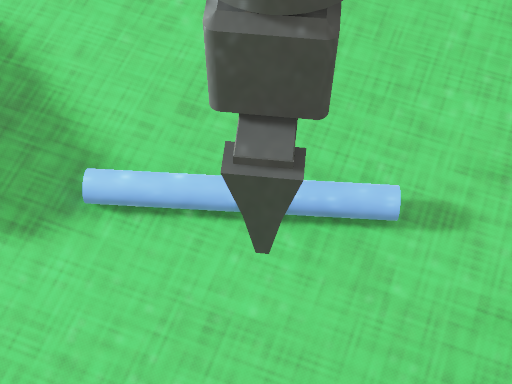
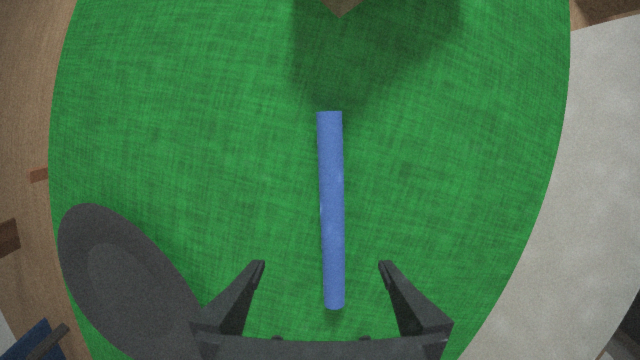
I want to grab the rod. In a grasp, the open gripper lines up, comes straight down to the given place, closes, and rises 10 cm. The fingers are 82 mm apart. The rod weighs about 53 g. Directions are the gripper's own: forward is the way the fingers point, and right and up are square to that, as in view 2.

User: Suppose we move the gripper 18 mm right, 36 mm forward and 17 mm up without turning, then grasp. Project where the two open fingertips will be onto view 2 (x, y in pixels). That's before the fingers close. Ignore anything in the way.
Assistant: (293, 223) and (391, 223)

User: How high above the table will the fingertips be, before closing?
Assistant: 18 mm

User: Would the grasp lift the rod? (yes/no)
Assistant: no

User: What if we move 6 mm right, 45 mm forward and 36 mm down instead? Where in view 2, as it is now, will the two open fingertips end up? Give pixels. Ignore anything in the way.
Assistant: (283, 272) and (371, 272)

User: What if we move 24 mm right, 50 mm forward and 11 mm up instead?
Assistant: (302, 225) and (394, 224)

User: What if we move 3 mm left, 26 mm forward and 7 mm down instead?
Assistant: (268, 254) and (367, 255)

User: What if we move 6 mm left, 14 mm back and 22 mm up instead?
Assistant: (249, 243) and (376, 244)

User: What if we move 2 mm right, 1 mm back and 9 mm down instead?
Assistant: (268, 274) and (379, 274)

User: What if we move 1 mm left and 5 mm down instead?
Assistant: (264, 269) and (376, 269)

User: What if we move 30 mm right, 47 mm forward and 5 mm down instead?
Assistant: (309, 242) and (399, 241)
